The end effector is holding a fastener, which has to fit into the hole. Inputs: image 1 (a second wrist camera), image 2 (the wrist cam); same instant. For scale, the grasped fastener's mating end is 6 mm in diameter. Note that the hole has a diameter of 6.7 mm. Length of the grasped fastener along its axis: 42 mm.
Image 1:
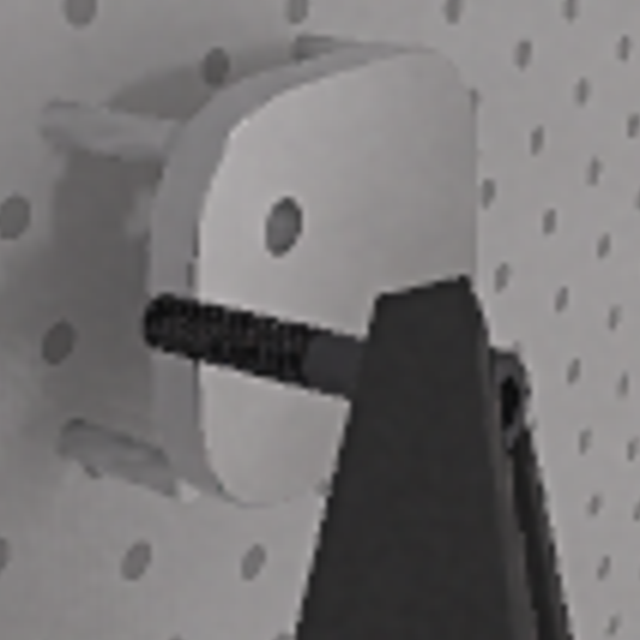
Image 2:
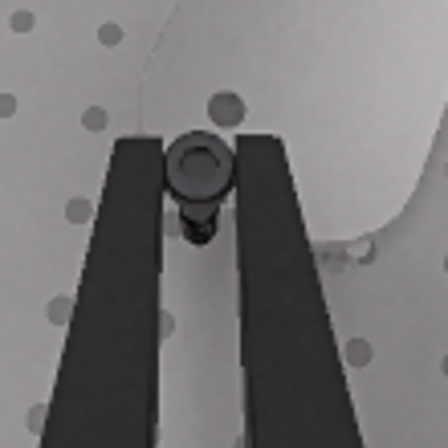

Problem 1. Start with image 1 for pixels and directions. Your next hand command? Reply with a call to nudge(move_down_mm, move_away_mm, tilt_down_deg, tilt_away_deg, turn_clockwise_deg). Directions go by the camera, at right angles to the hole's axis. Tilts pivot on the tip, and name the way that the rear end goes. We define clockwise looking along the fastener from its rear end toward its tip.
nudge(-12.8, 16.3, 2, 4, 0)
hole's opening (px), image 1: (283, 227)
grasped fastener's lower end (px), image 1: (161, 321)
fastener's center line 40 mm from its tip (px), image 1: (486, 401)
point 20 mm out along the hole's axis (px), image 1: (433, 261)
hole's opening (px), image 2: (226, 109)
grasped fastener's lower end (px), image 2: (199, 227)
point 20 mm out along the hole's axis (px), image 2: (239, 68)
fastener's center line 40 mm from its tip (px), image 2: (198, 169)
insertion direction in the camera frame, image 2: [-0.08, 0.44, 0.89]
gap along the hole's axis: 0.5 mm
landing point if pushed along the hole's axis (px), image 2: (199, 228)
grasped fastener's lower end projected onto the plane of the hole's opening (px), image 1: (157, 319)
